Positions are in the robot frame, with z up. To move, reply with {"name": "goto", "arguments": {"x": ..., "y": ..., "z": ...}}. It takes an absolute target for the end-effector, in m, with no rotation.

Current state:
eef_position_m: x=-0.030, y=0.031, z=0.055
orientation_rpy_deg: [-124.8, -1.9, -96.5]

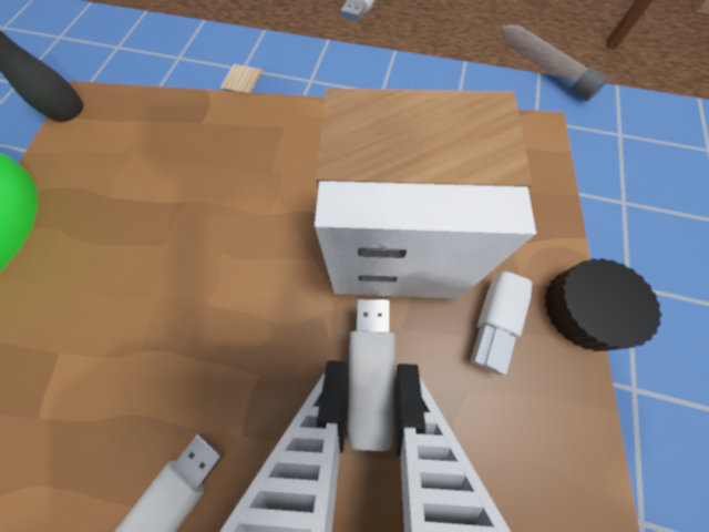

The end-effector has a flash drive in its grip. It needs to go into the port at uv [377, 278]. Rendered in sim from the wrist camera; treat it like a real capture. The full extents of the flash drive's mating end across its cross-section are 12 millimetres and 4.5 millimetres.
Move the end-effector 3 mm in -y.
{"name": "goto", "arguments": {"x": -0.030, "y": 0.028, "z": 0.055}}

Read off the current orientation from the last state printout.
[-124.8, -1.9, -96.5]
